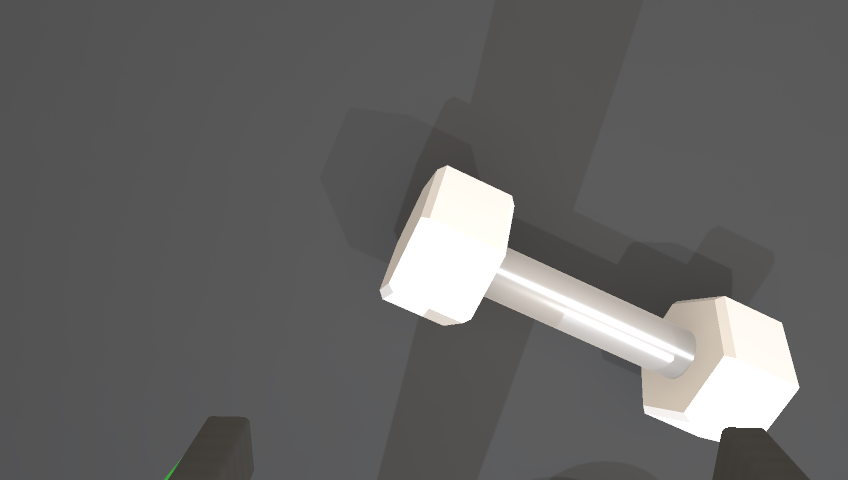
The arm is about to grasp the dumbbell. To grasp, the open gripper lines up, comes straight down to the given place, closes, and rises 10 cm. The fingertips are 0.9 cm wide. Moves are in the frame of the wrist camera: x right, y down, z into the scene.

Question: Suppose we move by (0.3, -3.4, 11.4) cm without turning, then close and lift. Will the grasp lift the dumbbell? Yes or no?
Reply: No
